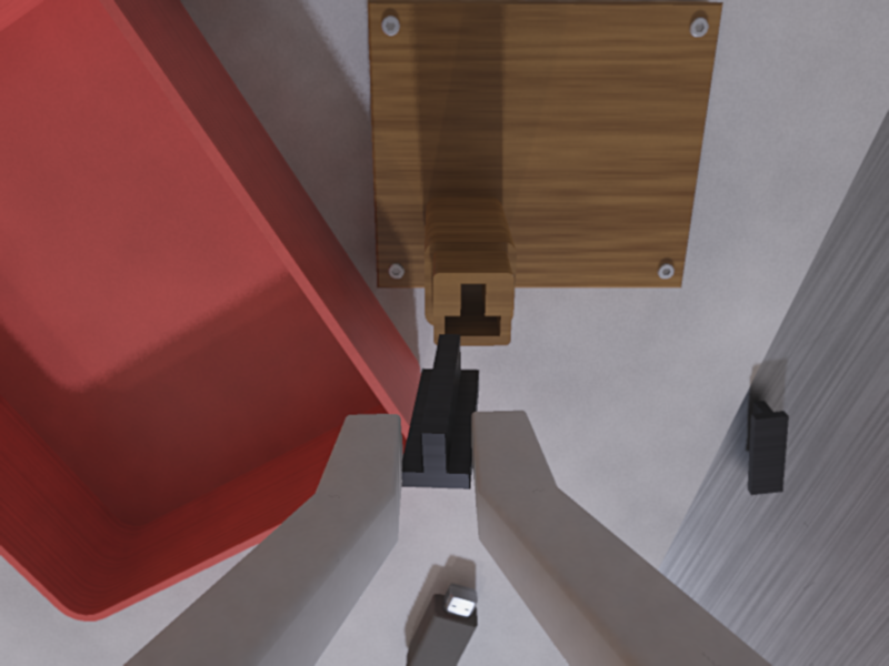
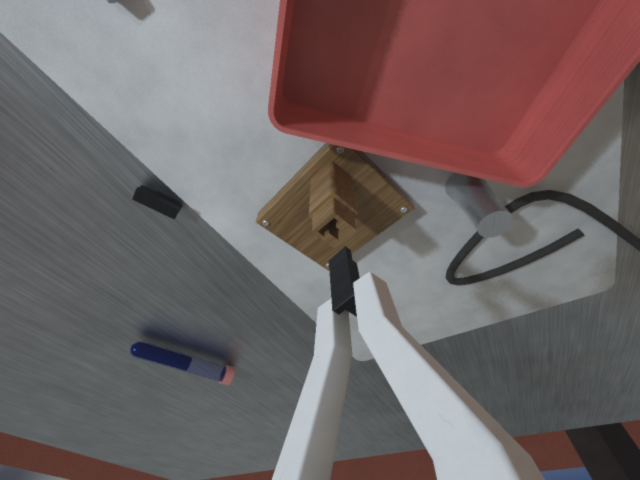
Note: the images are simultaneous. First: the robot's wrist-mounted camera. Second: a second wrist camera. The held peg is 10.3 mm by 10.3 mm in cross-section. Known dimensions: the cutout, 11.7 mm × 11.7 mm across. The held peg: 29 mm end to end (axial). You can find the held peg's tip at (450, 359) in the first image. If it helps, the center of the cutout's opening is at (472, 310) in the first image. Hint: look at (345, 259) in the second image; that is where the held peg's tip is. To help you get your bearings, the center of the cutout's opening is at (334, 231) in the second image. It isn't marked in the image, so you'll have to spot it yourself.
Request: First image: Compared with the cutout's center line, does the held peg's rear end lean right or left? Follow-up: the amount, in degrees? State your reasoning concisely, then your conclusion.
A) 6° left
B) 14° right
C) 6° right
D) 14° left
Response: Tip at (450, 359)
20 mm back along its center line: (440, 424)
If it were straight, that would be at (453, 417)
The difference has a component of 13.5 px left
At about 6.52 px/mm, that's 13.5 / 6.52 = 2.1 mm
Its rear end leans asin(2.1 / 20) = 6° that way, so its tip points right
Answer: A

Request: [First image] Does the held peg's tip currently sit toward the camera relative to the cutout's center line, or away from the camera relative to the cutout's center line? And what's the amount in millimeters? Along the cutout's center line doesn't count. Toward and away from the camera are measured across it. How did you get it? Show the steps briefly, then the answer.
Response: The first image: tip at (450, 359), cutout at (472, 310)
The second image: tip at (345, 259), cutout at (334, 231)
Let g be the gap along the axis, d the offset away from the first image's camera, and s the offset to the right in the first image
s ≈ -5.0 mm
In the first image it looks 8.1 mm out along the axis: 0.39 g + 0.92 d + 0.04 s = 8.1
In the second image it looks 12.3 mm out along the axis: 0.62 g - 0.53 d + 0.58 s = 12.3
Solving: g = 23.7 mm, d = -1.0 mm
Answer: Toward, 1.0 mm

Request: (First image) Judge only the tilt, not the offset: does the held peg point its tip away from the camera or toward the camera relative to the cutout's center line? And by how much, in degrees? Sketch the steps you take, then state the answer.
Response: If it were straight, the held peg would be seen about 27° from end-on
It's seen about 31° from end-on
Its rear end leans 31 - 27 = 4° away from the camera, so its tip points toward the camera
Answer: Toward, 4°

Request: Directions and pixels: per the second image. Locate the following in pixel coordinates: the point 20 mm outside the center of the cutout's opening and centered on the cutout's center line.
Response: (335, 259)

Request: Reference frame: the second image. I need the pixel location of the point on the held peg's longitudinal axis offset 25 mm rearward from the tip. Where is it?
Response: (351, 301)

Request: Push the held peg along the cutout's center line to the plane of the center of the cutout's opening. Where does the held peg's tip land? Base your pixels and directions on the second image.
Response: (342, 226)

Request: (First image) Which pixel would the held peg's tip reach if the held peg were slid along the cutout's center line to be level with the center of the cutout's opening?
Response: (448, 307)

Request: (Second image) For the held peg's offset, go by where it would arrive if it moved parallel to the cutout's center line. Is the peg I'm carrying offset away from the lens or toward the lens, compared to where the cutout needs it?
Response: It's offset toward the lens.
